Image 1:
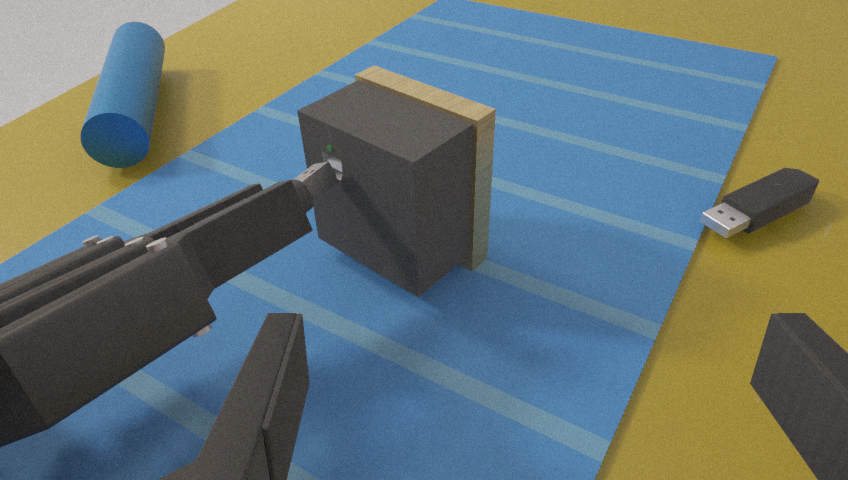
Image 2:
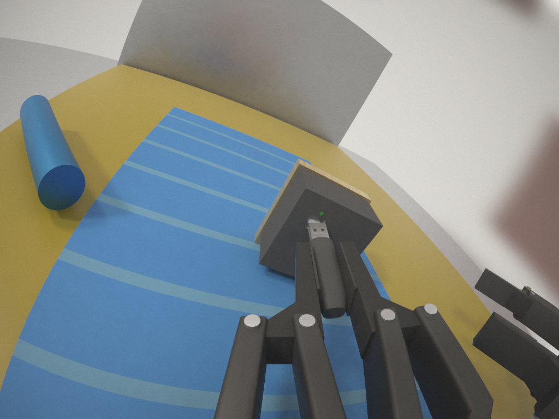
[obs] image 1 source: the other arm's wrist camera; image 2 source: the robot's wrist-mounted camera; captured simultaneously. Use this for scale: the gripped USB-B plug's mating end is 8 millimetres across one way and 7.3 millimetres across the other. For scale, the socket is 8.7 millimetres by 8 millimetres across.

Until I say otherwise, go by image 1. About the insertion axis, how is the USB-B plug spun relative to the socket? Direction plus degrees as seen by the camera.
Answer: CCW 27°
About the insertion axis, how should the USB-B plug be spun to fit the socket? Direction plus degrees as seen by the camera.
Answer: CW 27°
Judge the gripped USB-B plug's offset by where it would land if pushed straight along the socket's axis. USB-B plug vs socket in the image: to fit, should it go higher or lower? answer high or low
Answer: high
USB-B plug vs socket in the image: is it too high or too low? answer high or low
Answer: low
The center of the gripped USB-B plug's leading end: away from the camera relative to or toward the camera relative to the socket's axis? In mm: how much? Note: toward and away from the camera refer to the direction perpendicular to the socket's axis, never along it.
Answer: 0.5 mm toward
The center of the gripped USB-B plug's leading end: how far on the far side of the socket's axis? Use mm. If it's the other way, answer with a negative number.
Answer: -0.5
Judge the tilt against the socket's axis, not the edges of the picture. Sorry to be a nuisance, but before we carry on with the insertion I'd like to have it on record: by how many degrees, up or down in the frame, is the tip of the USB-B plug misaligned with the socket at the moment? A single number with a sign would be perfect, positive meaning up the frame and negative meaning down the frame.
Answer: +6°
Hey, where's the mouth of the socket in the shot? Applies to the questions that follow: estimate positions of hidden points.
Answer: (332, 166)
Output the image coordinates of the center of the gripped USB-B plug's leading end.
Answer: (327, 172)
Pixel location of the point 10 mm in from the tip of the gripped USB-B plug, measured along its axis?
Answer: (304, 189)
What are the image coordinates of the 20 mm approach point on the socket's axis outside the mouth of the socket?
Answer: (283, 195)
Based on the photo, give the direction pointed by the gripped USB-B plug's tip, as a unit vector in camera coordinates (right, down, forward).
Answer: [0.60, -0.58, 0.55]
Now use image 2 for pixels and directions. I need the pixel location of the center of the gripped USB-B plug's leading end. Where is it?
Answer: (316, 228)
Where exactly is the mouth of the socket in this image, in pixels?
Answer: (314, 223)
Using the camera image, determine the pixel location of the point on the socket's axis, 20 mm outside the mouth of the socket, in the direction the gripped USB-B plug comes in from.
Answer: (320, 248)
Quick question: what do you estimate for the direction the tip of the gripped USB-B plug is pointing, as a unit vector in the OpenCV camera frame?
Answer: [-0.03, -0.59, 0.81]
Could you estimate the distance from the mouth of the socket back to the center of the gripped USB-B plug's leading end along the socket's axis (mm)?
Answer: 3.1
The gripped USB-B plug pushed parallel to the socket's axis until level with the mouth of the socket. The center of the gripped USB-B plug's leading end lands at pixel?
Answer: (315, 224)
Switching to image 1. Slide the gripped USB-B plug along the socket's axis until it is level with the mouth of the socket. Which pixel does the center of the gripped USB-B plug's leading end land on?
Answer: (334, 168)
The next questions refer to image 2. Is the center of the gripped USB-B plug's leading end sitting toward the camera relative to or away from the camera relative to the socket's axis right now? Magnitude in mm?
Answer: 0.7 mm away
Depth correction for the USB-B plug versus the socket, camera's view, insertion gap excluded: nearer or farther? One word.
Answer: nearer
